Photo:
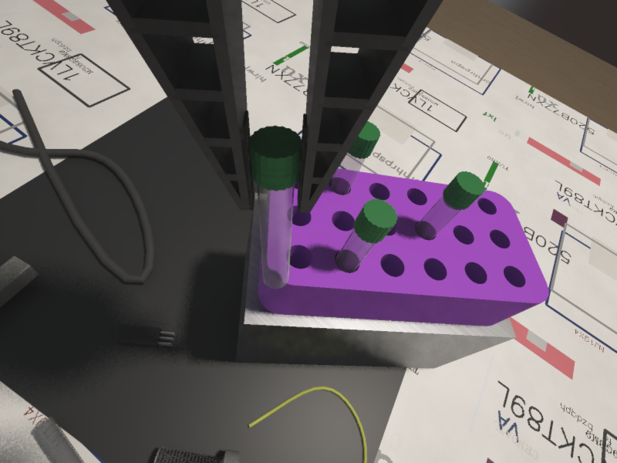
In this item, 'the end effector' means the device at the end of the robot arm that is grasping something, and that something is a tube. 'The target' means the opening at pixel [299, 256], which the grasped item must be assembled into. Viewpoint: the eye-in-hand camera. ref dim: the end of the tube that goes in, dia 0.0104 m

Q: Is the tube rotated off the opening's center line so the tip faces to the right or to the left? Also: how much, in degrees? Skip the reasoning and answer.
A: 10° right
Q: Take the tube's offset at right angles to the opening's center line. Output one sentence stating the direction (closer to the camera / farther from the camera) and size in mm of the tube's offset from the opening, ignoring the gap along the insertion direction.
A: The tube is 15.5 mm closer to the camera.
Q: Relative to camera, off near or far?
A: Near
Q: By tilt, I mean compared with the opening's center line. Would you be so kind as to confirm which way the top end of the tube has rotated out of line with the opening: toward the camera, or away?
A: Away
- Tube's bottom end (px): (275, 278)
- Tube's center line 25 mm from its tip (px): (275, 242)
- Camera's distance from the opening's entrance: 14.7 cm
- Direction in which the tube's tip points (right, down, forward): [-0.07, 0.61, 0.79]
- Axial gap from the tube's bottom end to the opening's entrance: 3.2 mm
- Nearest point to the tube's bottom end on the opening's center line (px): (300, 253)
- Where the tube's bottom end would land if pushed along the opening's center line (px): (274, 281)
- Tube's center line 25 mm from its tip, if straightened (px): (286, 247)
